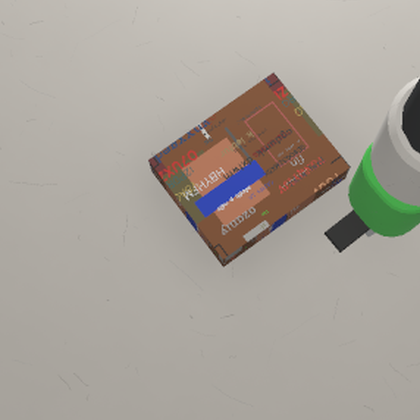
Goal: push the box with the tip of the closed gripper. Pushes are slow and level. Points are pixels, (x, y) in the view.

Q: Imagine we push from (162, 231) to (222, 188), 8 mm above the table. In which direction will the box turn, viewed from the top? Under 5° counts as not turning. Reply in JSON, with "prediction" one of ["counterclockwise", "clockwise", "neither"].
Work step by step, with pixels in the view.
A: In the view, it goes mostly right.
The center of mass is at (248, 169).
The push's line passes through the center of mass.
Pushing right, through the center of mass, slides it with almost no turn.
Answer: {"prediction": "neither"}
